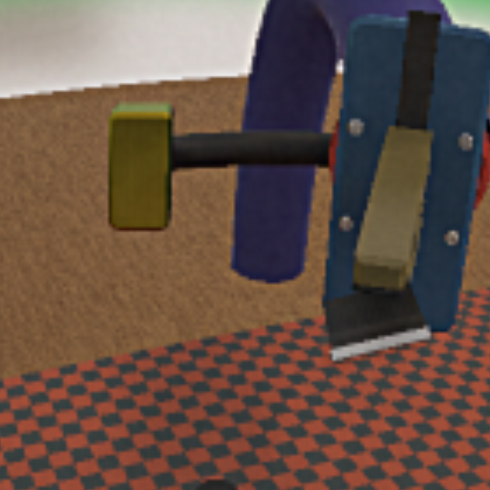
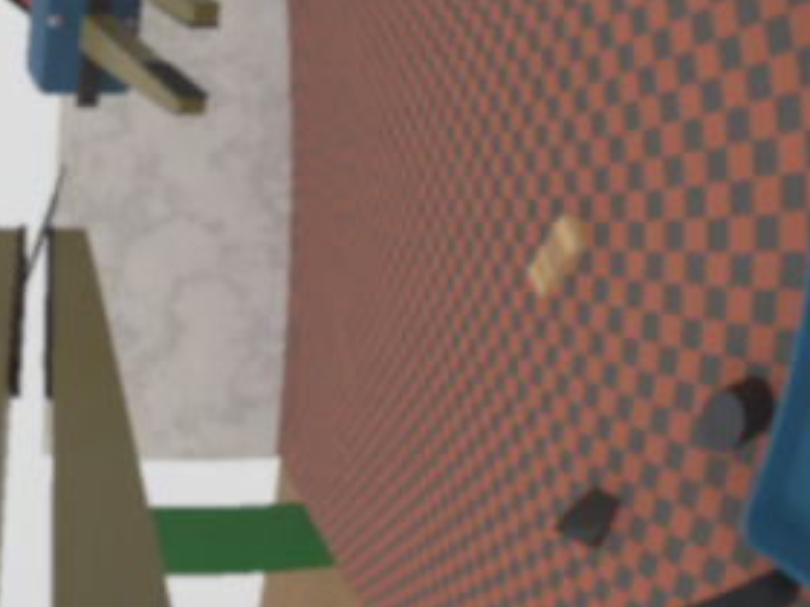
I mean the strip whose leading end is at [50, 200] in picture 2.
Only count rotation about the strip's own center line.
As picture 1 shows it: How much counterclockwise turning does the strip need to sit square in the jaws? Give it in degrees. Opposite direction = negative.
-18
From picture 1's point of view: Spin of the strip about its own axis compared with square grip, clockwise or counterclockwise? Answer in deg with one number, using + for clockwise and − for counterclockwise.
-18
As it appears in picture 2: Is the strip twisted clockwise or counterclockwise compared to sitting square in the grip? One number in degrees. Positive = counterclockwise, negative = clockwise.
-18
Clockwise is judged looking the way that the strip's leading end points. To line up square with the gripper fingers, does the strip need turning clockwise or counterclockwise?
Counterclockwise
